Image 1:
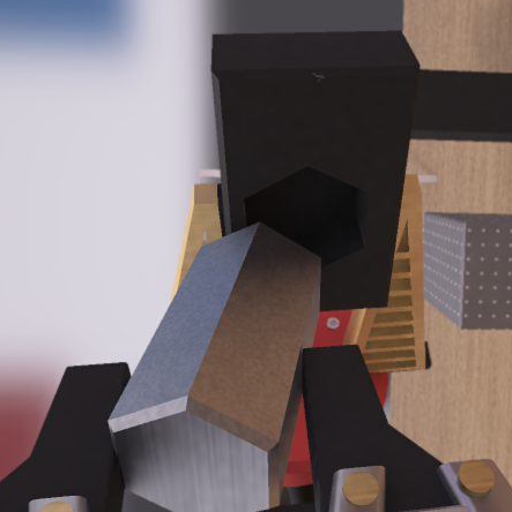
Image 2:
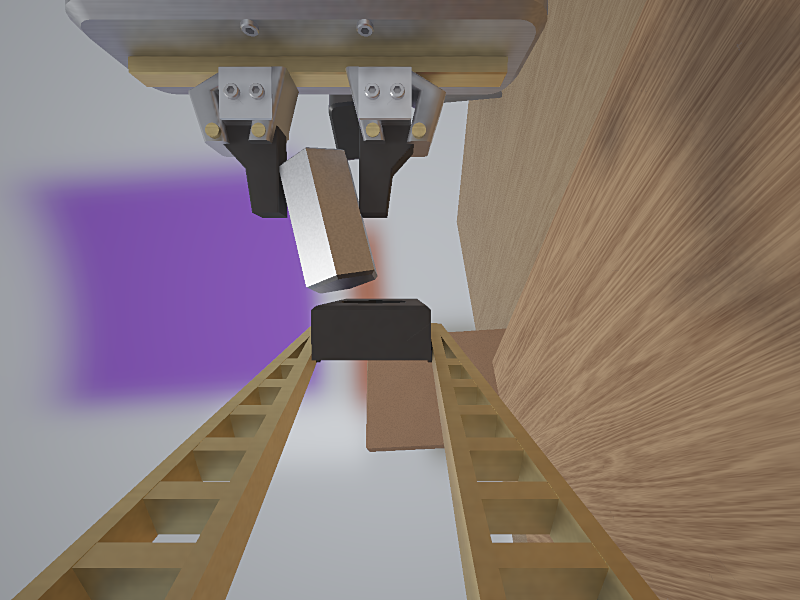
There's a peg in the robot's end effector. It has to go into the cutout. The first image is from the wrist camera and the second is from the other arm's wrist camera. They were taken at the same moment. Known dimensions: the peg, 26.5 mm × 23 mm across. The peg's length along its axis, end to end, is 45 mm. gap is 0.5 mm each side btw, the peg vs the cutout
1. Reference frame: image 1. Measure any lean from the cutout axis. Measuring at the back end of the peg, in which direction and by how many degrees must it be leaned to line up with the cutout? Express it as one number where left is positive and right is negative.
-14°
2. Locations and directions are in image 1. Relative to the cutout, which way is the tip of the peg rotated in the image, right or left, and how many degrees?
Right, 14 degrees
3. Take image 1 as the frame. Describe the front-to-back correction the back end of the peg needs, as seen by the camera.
Leaning away from the camera
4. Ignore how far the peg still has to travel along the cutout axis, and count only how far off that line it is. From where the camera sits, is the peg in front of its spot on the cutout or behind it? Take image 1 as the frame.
behind
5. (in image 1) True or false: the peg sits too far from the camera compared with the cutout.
True
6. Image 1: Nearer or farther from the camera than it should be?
farther
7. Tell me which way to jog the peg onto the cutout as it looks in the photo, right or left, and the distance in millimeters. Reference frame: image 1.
Right, 9.7 millimeters
